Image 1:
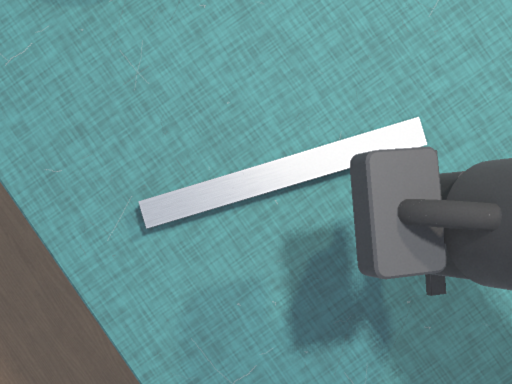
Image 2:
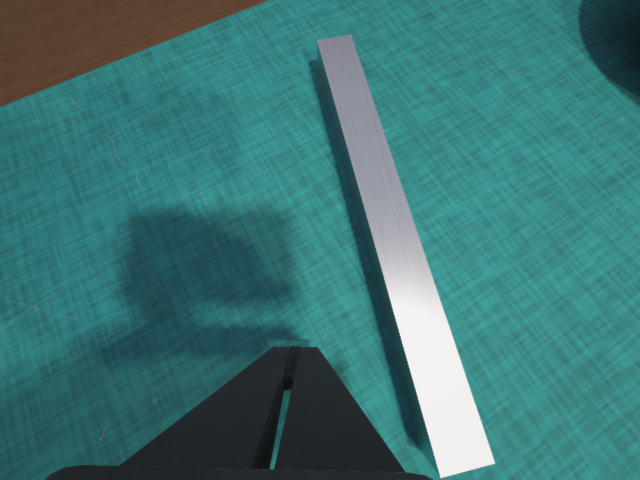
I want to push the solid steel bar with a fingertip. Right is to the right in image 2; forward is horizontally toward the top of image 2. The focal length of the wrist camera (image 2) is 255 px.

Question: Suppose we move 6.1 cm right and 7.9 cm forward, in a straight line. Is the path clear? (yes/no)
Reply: no
